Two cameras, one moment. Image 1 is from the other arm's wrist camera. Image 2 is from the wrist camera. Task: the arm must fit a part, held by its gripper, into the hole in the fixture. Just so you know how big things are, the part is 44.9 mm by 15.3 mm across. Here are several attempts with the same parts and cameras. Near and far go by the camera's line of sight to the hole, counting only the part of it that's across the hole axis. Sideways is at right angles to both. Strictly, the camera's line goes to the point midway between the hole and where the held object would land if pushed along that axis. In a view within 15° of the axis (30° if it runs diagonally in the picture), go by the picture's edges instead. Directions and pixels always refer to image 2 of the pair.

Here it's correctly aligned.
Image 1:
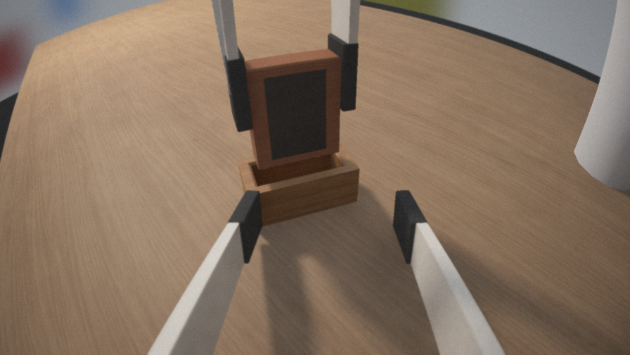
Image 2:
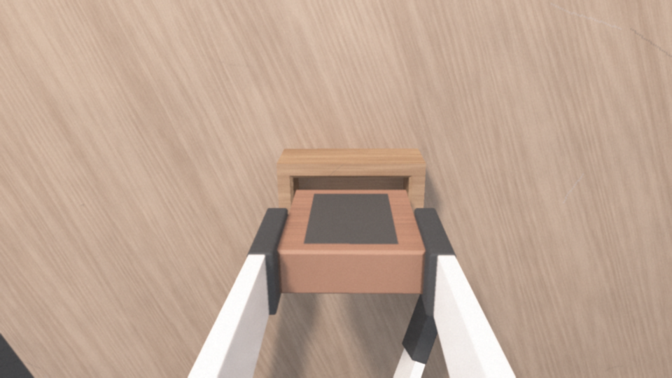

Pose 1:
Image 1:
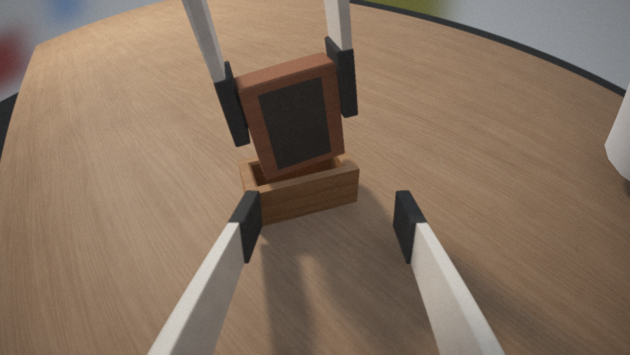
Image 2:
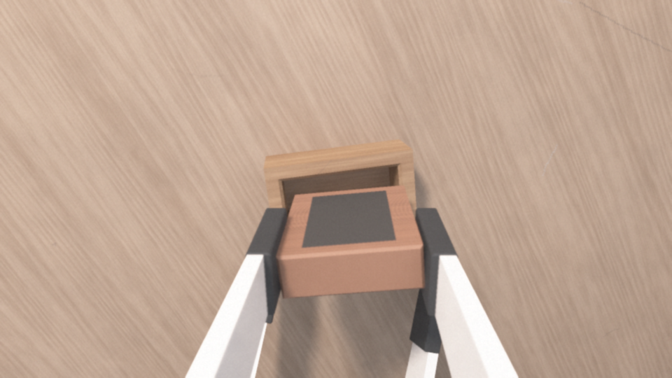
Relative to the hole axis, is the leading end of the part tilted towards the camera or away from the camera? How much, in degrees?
1° towards
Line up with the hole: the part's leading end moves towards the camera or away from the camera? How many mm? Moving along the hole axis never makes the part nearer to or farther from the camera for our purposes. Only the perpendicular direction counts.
3.7 mm towards
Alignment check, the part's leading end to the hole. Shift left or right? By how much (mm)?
1.5 mm left
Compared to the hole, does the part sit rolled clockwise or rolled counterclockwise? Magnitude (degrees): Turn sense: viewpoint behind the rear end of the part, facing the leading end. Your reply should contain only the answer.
0°
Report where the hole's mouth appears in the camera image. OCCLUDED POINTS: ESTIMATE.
[343, 196]
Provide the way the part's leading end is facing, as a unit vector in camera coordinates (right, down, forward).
[0.03, -0.34, 0.94]

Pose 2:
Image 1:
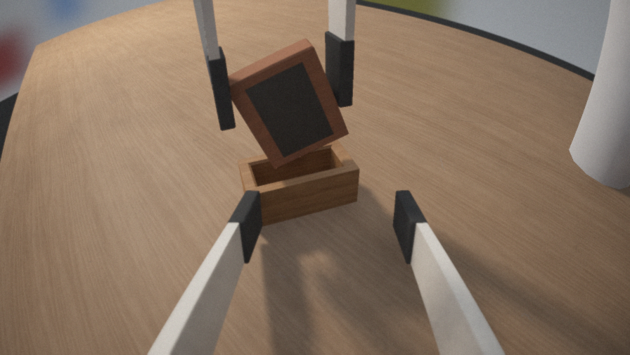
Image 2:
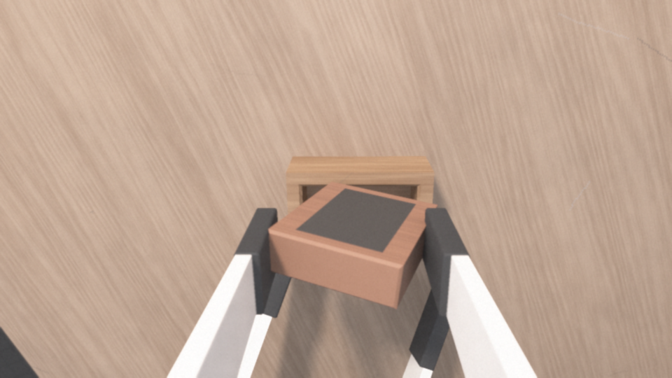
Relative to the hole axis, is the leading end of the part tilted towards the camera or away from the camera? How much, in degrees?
4° away
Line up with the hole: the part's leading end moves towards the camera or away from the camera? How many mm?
2.5 mm away
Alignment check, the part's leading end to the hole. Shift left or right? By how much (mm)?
9.1 mm left
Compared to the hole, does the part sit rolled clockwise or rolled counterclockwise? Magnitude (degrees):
6° clockwise
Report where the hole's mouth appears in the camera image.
[359, 208]
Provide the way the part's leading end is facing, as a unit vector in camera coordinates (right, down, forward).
[0.38, -0.30, 0.88]

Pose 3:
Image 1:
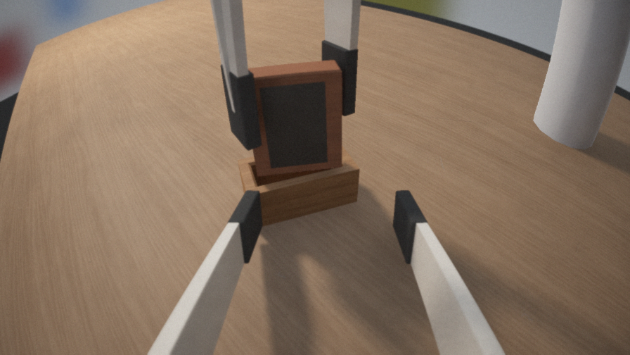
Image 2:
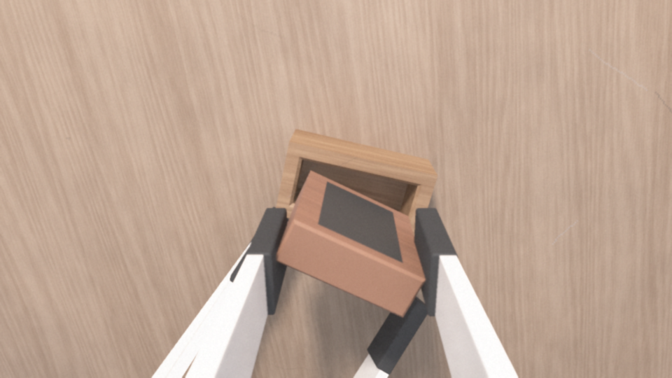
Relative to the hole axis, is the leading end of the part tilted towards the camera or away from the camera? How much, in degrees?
1° away
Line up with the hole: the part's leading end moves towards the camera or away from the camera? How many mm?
4.5 mm towards
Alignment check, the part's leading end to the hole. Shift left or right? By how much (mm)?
1.2 mm right
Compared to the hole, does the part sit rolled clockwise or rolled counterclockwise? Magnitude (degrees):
13° clockwise
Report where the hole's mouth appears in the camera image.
[354, 195]
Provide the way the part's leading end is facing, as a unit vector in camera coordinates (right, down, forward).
[0.04, -0.31, 0.95]

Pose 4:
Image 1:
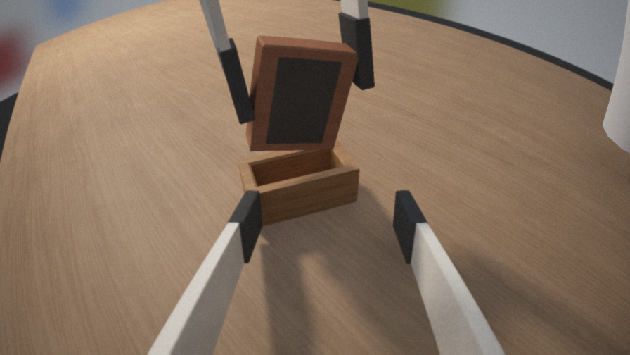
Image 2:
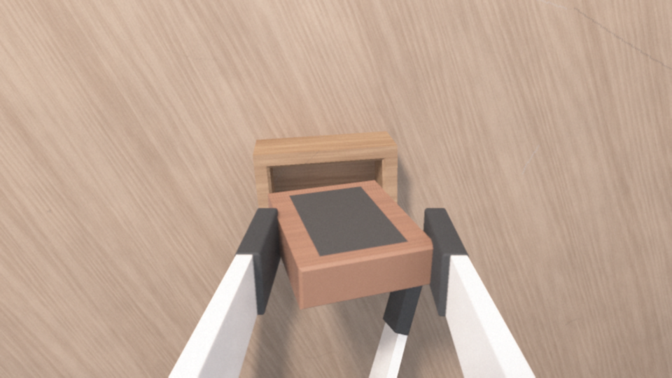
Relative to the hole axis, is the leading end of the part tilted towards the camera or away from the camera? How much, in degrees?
5° towards
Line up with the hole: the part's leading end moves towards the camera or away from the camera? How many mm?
0.6 mm towards
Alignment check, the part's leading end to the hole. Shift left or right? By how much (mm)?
3.5 mm right
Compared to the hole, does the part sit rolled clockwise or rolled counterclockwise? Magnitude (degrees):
2° clockwise
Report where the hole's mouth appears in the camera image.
[327, 186]
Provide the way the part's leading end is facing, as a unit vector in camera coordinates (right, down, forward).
[-0.30, -0.40, 0.87]
